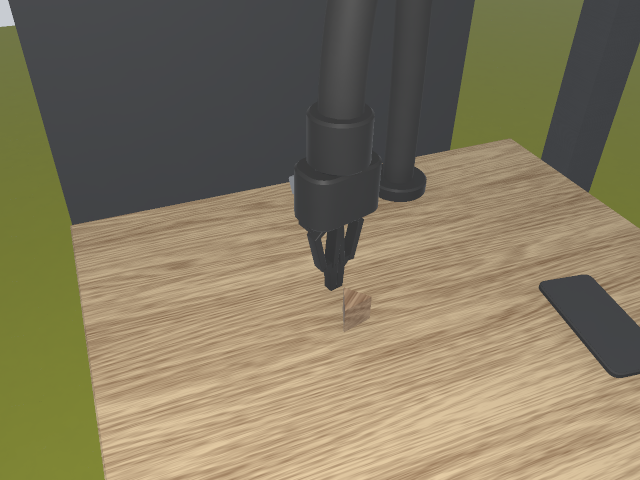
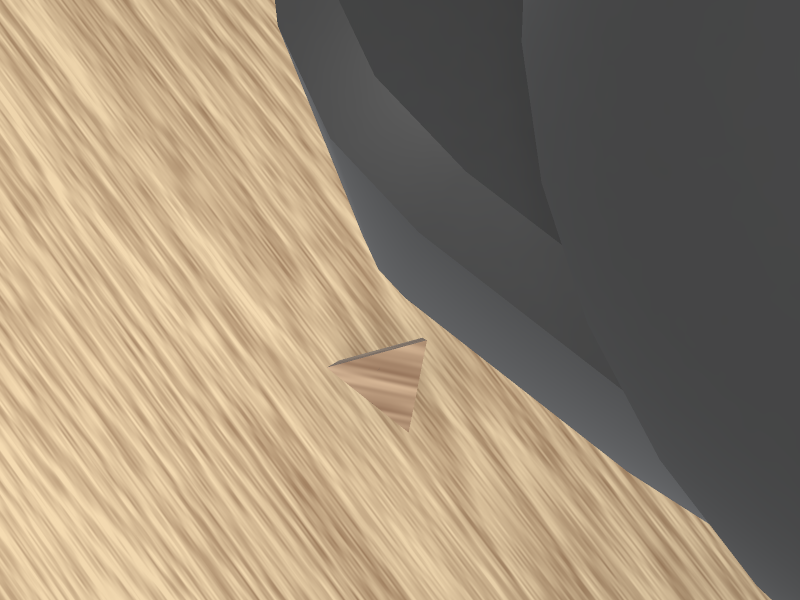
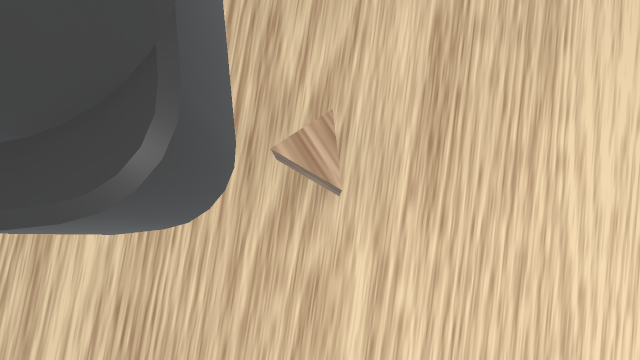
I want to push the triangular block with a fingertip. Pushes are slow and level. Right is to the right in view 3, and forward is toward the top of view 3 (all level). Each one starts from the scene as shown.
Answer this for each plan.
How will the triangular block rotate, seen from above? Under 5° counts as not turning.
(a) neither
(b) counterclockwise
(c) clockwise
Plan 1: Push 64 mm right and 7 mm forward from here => c
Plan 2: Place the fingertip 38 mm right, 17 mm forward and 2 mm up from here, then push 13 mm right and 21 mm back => a
